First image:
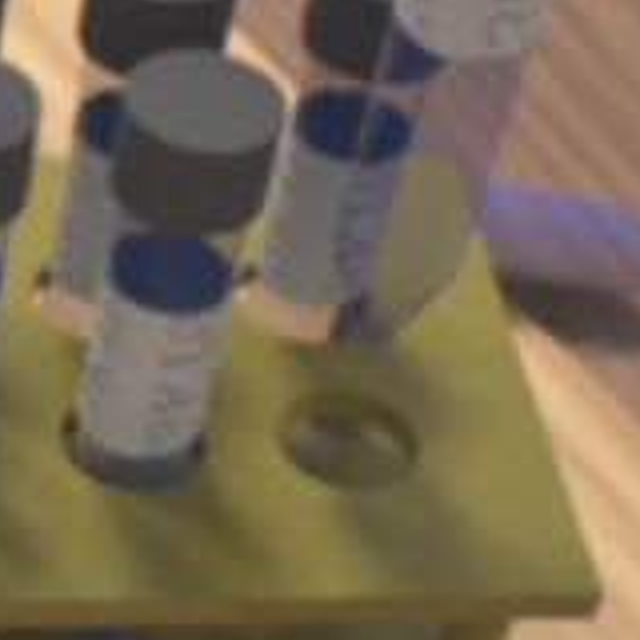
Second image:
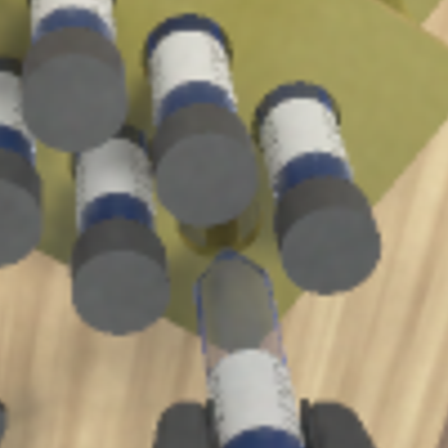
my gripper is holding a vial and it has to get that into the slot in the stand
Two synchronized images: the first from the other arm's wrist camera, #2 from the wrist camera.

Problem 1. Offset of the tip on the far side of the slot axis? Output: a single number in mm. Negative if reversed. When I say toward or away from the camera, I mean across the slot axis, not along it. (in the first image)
0.5
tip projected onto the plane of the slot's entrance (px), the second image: (220, 217)
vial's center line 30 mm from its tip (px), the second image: (251, 400)
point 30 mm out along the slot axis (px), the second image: (241, 354)
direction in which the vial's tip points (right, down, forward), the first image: [-0.04, 0.65, 0.76]
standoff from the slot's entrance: 9.7 mm
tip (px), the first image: (371, 336)
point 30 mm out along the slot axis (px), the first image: (445, 111)
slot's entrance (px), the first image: (347, 439)
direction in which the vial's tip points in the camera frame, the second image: [0.00, -0.58, 0.82]
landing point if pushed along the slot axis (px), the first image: (342, 433)
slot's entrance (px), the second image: (219, 221)
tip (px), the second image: (227, 256)
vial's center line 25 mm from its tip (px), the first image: (457, 46)
